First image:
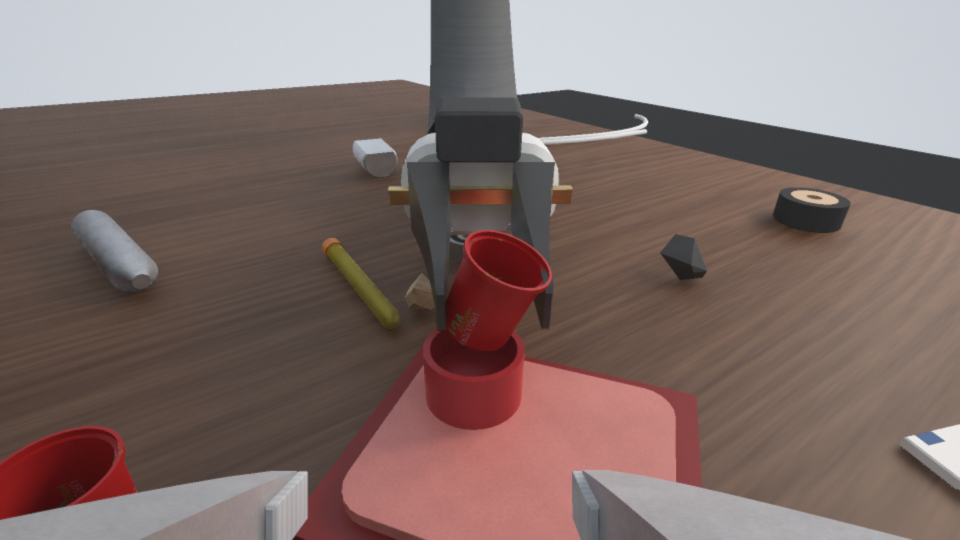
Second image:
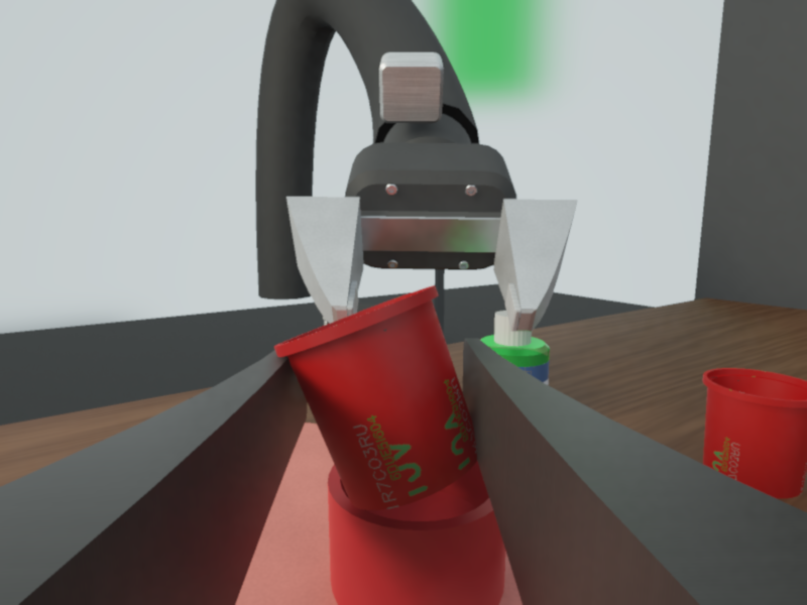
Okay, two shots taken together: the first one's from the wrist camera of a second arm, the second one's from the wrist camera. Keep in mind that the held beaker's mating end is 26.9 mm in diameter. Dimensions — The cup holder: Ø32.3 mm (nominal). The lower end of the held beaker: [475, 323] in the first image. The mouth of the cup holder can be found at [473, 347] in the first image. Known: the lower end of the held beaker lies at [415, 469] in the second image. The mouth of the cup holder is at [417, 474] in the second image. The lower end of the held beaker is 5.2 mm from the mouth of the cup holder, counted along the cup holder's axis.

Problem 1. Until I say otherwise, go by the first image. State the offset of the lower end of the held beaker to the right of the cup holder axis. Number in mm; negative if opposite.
0.6
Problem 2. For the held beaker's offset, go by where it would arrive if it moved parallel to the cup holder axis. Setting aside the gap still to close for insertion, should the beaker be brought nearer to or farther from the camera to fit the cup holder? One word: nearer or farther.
nearer
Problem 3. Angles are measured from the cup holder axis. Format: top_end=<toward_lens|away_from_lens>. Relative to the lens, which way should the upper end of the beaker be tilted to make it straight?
top_end=away_from_lens
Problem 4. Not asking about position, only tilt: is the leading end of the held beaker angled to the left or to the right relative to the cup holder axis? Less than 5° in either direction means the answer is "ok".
left
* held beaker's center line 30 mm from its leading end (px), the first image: [506, 262]
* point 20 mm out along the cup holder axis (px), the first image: [473, 301]
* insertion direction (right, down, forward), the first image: [-0.01, 0.88, 0.48]
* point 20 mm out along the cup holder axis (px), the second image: [417, 383]
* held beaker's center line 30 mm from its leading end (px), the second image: [359, 324]
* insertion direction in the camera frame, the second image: [0.00, 0.99, 0.17]
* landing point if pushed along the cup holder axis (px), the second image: [415, 494]
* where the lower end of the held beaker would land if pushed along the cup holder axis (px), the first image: [475, 334]
